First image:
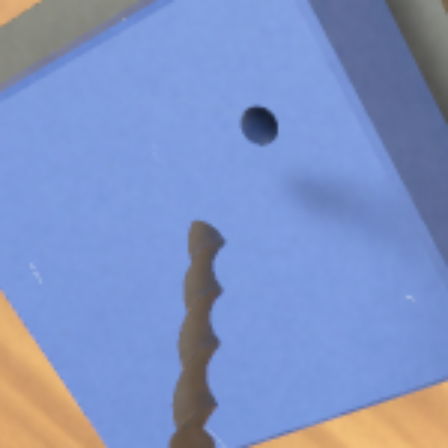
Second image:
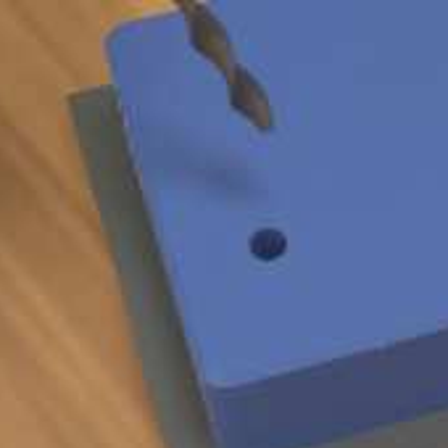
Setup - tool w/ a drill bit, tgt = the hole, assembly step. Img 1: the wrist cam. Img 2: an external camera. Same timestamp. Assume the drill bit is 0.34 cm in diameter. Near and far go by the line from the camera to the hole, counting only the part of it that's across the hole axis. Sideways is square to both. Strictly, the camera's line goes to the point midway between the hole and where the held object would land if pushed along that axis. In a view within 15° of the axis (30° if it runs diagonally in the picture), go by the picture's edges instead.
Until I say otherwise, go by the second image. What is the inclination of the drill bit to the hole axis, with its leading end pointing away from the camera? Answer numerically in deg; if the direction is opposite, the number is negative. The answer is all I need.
-10
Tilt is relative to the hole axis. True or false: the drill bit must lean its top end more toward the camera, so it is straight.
True
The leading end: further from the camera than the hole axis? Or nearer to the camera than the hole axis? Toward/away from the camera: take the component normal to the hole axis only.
further
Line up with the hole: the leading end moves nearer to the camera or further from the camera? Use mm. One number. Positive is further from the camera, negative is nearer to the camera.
-4
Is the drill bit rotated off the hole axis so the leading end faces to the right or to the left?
right
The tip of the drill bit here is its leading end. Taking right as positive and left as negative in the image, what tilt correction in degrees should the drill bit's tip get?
-18°
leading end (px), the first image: (207, 232)
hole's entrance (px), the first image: (259, 126)
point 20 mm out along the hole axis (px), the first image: (177, 212)
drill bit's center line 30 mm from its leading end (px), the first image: (193, 424)
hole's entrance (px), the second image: (268, 244)
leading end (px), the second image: (263, 123)
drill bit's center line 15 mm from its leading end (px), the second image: (195, 18)
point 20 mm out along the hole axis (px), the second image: (247, 125)
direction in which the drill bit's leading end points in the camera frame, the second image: [0.38, 0.49, 0.79]
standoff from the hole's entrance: 14 mm
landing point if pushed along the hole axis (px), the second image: (277, 207)
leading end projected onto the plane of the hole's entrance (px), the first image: (262, 169)
